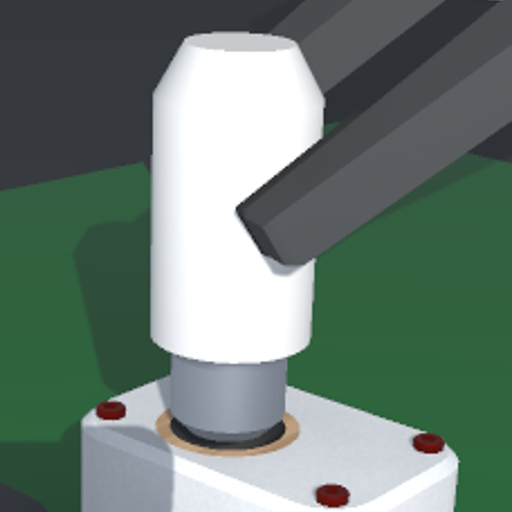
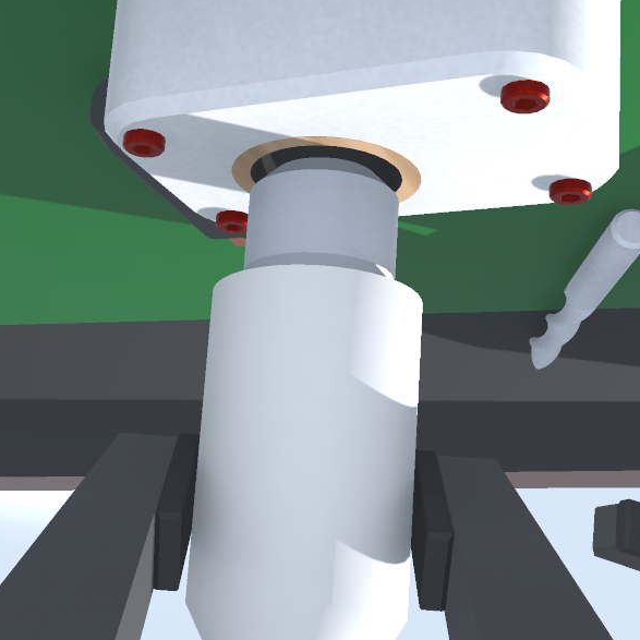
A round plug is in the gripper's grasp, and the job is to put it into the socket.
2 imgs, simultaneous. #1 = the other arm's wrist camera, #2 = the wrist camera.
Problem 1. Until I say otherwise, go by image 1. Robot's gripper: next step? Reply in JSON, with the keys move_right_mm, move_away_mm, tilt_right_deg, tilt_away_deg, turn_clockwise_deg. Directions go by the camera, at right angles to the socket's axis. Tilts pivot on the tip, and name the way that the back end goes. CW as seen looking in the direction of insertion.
{"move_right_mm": 0.1, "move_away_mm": 0.0, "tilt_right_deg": 0, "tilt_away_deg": 0, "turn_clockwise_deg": 0}

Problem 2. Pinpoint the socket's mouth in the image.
[227, 426]

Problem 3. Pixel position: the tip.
[227, 425]

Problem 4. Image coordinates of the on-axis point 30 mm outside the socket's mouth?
[234, 224]

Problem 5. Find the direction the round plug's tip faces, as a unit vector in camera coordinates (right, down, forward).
[-0.03, 0.92, 0.40]

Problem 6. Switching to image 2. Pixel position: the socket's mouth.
[326, 177]

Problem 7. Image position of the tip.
[325, 179]

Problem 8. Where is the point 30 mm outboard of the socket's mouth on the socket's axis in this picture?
[307, 444]

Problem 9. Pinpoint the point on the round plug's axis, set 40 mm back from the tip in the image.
[300, 541]

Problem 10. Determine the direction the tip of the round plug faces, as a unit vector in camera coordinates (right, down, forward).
[0.08, -0.97, 0.24]

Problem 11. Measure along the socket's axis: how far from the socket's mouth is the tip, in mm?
0.2 mm

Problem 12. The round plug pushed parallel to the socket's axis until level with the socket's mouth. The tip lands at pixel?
[325, 177]

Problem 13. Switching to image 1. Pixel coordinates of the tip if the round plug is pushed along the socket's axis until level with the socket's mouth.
[227, 426]
